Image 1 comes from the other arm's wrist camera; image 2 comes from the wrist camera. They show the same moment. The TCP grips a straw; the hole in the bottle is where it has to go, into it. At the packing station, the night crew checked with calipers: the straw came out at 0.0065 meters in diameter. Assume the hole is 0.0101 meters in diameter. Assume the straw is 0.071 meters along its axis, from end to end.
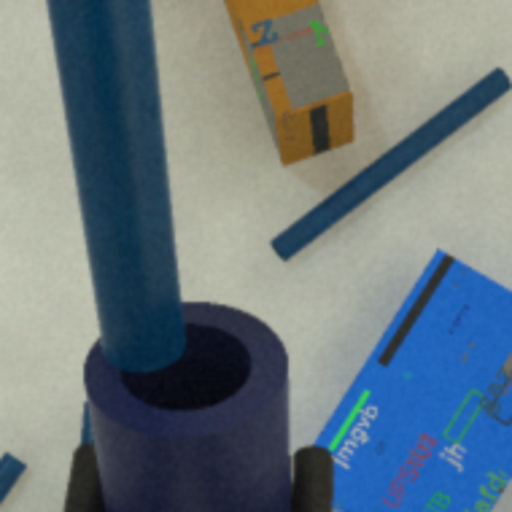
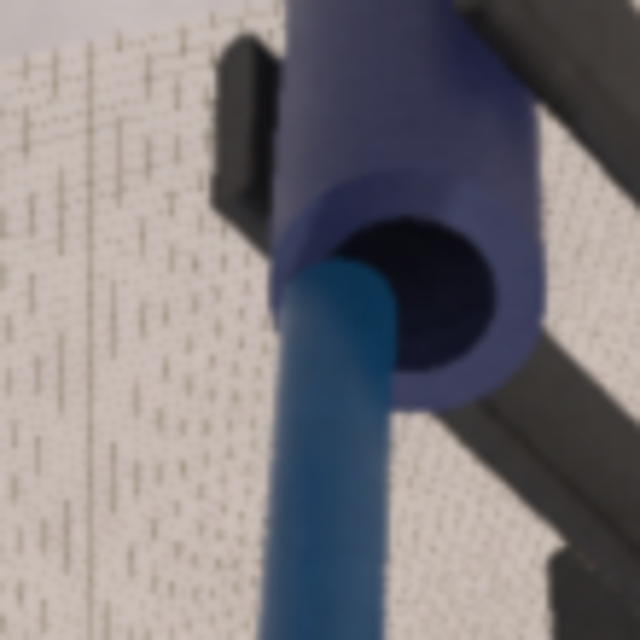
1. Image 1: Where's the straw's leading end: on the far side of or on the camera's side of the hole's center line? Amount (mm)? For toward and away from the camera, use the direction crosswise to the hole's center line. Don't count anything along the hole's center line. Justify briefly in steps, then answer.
Image 1: tip at (144, 344), hole at (186, 366)
Image 2: tip at (338, 310), hole at (407, 296)
Let g be the gap along the axis, d the offset away from image 1's camera, and s the offset to the right in image 1
s ≈ -3.0 mm
In image 1 it looks 1.9 mm out along the axis: 0.76 g + 0.65 d + 0.01 s = 1.9
In image 2 it looks 0.8 mm out along the axis: 0.55 g - 0.53 d - 0.65 s = 0.8
Solving: g = 0.4 mm, d = 2.5 mm
So: 2.5 mm to the far side
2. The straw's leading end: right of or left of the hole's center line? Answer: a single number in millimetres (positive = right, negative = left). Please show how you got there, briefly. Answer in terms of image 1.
Tip at (144, 344), hole at (186, 366)
Gap along the axis ≈ 0.4 mm
Pushed straight in, it lands at (144, 348)
Its miss has a component of 39.3 px left
Scale that way ≈ 12.98 px/mm
Offset = 39.3 / 12.98 = 3.0 mm
So: -3.0
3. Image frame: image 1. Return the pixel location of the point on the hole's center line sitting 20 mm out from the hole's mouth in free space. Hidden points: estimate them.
(164, 133)
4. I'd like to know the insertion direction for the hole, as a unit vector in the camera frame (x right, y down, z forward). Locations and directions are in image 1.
[0.01, 0.67, 0.74]
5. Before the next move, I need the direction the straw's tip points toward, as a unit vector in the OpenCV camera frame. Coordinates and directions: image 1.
[0.02, 0.68, 0.74]
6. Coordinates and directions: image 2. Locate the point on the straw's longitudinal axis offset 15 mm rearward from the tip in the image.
(329, 473)
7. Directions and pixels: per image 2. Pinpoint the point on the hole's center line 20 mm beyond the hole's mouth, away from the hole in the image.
(404, 517)
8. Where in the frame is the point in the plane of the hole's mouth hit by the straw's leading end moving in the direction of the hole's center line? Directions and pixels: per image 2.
(338, 306)
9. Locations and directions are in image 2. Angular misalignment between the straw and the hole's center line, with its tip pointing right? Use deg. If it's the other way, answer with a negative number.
0
